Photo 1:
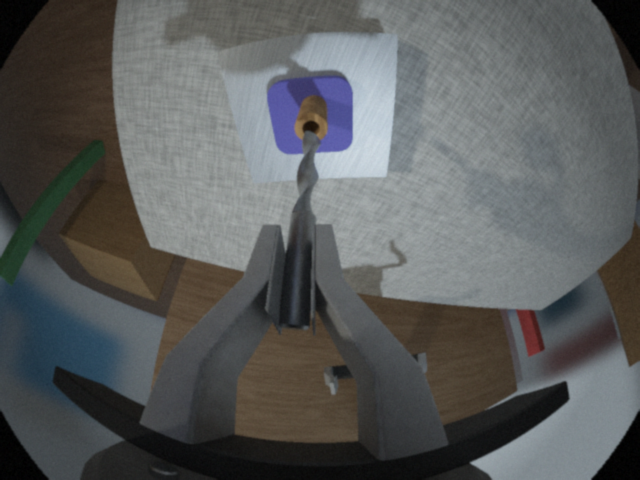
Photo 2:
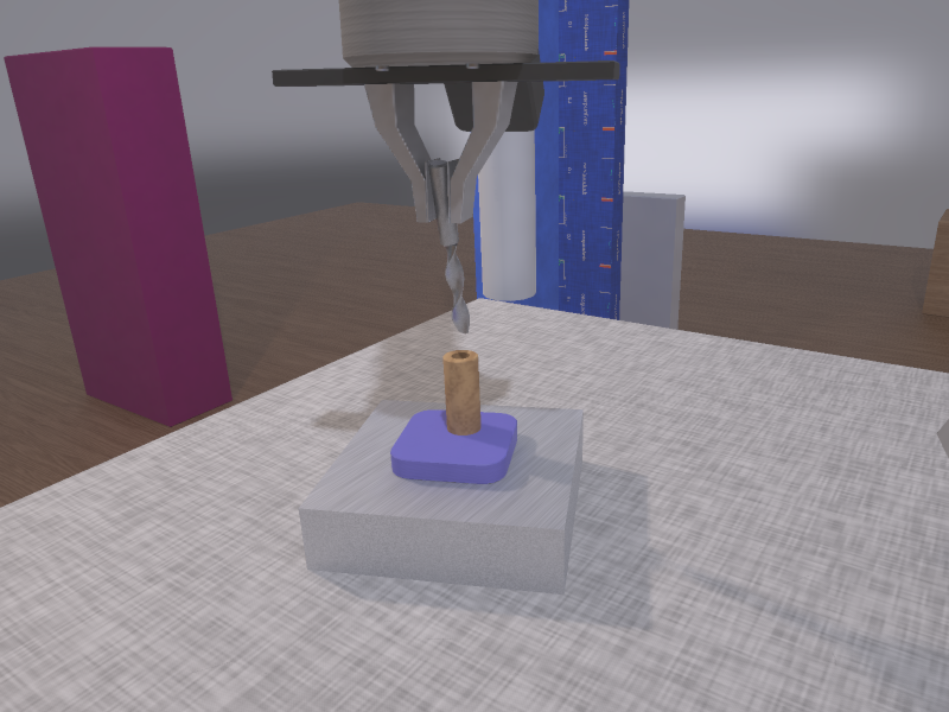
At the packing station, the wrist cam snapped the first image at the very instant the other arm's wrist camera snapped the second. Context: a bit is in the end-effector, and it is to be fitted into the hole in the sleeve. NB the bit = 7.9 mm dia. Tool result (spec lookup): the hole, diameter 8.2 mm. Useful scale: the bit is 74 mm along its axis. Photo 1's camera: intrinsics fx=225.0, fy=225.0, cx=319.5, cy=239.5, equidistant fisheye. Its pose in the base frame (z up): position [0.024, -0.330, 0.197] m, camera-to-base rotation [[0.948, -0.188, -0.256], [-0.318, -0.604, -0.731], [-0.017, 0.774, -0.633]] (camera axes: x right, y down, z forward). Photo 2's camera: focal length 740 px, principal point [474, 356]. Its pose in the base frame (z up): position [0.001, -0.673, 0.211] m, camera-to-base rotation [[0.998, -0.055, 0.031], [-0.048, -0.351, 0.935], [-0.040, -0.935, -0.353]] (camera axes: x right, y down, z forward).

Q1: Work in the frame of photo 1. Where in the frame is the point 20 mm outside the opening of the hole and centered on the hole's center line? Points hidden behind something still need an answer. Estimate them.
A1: [308, 147]
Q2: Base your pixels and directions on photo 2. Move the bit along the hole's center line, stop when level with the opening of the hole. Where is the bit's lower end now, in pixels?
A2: [463, 355]
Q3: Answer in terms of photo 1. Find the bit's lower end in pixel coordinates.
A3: [312, 136]
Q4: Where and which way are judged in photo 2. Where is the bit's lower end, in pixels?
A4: [462, 330]
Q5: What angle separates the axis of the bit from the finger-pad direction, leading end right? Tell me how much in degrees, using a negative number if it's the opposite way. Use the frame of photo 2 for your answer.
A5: 2.6
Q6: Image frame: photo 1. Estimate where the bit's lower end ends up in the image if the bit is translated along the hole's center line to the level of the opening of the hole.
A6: [313, 126]
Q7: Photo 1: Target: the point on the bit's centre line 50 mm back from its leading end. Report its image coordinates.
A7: [301, 242]
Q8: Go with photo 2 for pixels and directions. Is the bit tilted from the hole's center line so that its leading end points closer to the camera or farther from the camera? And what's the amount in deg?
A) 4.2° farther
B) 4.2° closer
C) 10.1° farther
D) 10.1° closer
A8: C
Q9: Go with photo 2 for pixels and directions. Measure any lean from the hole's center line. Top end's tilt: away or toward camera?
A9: toward
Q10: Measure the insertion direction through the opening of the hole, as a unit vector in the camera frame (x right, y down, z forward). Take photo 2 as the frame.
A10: [0.04, 0.93, 0.35]
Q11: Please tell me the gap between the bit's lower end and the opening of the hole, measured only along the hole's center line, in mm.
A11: 11.5 mm
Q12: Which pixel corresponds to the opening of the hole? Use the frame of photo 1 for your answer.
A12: [311, 128]
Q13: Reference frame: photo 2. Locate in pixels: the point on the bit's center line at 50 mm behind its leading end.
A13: [446, 222]
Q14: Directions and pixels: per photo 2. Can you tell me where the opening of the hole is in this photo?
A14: [460, 355]
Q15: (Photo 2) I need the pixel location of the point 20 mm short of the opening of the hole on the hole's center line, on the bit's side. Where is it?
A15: [458, 312]
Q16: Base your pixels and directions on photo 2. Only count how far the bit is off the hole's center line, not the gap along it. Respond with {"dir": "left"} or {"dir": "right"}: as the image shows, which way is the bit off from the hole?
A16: {"dir": "right"}
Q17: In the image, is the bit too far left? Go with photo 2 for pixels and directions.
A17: No
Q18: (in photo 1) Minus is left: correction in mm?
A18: -1.0 mm
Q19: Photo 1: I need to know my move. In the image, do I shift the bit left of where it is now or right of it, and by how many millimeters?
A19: Left of it, 1.0 mm
